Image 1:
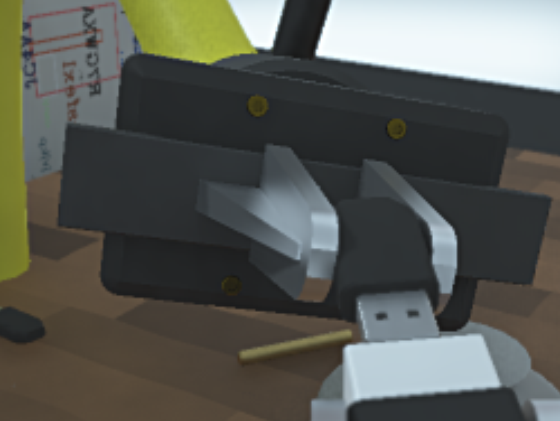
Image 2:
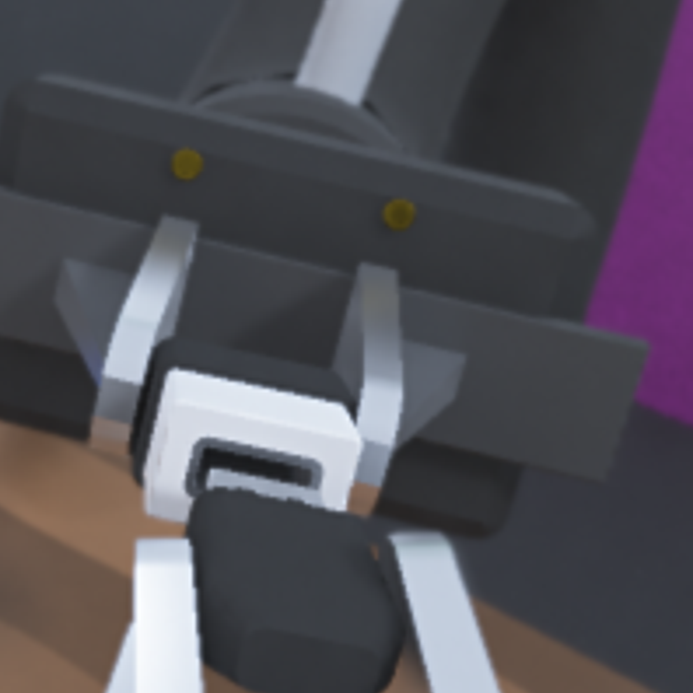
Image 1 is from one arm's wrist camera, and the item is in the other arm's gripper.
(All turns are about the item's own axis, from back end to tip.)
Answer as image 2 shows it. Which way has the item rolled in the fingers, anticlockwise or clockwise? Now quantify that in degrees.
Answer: Clockwise, 14 degrees
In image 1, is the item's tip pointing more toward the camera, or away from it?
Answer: Toward
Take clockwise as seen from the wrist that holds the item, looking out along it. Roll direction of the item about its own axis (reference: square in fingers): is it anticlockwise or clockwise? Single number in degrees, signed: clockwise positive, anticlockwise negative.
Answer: 14
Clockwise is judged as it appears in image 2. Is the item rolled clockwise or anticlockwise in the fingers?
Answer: Clockwise
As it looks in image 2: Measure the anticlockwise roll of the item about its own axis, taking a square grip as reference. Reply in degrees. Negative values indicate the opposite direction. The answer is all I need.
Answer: -14
